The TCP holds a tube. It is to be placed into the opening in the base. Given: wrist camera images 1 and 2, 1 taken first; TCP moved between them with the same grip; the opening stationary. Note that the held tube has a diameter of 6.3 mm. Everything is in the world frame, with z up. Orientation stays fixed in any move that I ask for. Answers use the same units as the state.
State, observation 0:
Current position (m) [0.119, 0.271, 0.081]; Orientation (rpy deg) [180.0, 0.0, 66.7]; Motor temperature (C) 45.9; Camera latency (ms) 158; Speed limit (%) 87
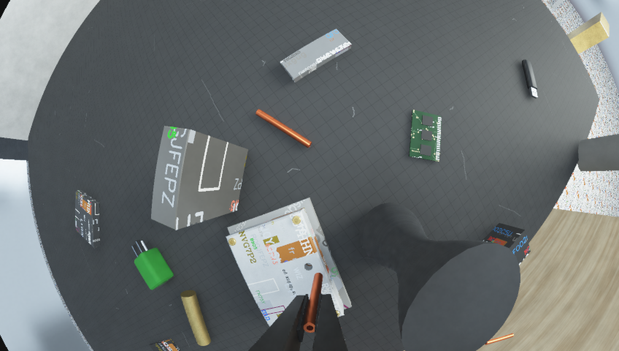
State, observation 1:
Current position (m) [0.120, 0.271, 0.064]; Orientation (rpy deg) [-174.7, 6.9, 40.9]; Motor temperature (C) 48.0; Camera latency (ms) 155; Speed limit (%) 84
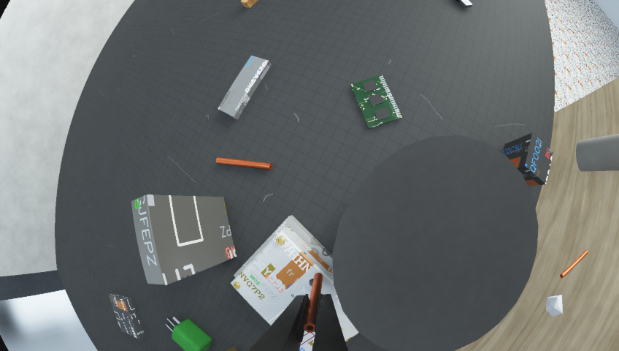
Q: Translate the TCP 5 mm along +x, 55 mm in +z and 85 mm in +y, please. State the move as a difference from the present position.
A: [0.005, 0.085, 0.055]
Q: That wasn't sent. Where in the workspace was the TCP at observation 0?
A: [0.119, 0.271, 0.081]
